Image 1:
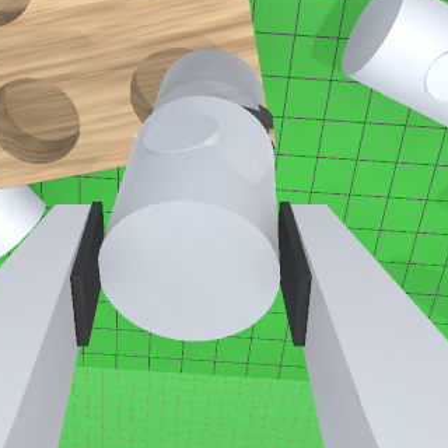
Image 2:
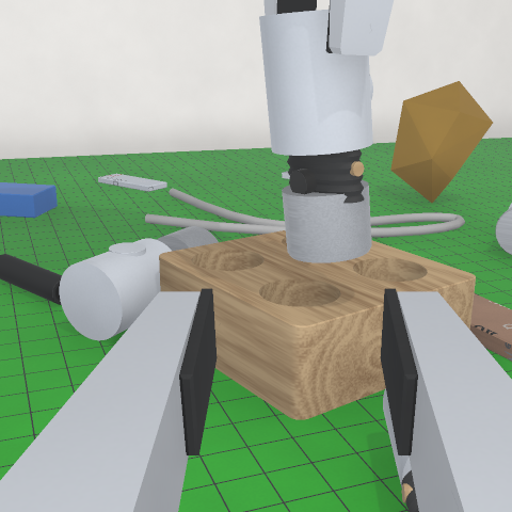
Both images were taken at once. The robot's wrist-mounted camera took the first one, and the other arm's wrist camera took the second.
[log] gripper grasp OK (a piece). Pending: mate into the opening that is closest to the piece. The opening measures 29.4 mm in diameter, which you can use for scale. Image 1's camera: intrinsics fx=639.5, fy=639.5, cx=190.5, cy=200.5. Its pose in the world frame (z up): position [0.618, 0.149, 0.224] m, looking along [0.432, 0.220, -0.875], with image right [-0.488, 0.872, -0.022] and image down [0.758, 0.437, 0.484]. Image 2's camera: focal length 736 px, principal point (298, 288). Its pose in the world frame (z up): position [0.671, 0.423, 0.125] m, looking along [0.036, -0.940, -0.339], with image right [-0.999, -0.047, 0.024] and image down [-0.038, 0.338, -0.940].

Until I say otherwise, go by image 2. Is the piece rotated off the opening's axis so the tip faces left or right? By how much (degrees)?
right, 6.1°

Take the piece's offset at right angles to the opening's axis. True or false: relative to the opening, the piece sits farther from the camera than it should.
False

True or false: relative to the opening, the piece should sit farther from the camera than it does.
True

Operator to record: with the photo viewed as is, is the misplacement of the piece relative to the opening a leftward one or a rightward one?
Rightward

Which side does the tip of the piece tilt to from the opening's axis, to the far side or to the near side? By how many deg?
near side, 0.5°
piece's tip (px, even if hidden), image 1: (211, 96)
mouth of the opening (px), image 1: (177, 94)
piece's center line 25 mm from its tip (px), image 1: (205, 139)
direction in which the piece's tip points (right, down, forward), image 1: [0.08, -0.56, 0.83]
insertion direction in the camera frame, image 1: [0.02, -0.48, 0.87]
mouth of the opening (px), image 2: (299, 292)
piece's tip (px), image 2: (329, 250)
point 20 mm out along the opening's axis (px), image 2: (301, 238)
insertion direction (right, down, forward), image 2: [-0.02, 0.94, 0.34]
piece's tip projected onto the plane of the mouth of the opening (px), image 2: (327, 299)
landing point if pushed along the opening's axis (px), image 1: (210, 76)
